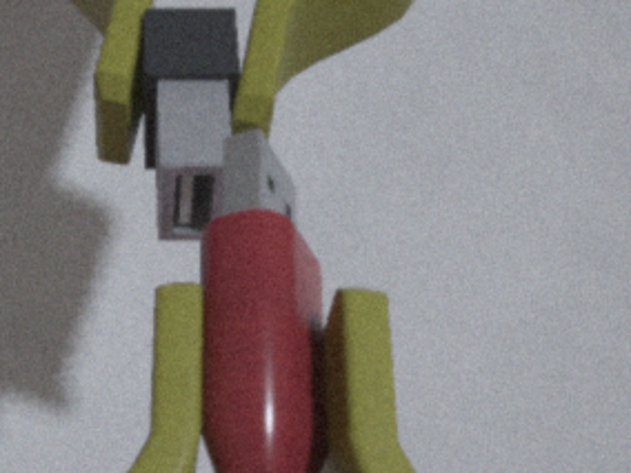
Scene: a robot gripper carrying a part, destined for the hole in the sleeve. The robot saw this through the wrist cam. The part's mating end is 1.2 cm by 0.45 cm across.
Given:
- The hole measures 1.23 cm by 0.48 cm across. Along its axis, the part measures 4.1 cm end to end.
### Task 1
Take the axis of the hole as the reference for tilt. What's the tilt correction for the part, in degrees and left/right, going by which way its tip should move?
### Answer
3° left
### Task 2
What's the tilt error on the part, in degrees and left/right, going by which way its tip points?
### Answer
3° right
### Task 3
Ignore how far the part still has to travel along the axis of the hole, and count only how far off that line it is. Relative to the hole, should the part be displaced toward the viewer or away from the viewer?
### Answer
Away from the viewer
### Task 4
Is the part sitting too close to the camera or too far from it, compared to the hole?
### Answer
Too close
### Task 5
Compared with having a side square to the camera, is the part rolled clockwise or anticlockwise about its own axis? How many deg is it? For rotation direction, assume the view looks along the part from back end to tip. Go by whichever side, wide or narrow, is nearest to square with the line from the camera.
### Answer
Anticlockwise, 21°
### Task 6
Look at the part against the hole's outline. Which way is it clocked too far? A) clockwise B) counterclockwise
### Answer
B
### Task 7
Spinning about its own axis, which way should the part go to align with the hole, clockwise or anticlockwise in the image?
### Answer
It should go clockwise.
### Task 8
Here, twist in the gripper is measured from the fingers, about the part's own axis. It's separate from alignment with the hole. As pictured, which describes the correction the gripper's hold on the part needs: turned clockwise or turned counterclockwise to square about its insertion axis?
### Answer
It needs to be turned clockwise.
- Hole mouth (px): (193, 205)
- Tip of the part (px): (260, 162)
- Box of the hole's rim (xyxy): [172, 174, 215, 234]
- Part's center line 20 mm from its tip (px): (262, 311)
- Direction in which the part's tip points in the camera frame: [0.04, -0.89, 0.45]
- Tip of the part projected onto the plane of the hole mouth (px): (259, 147)
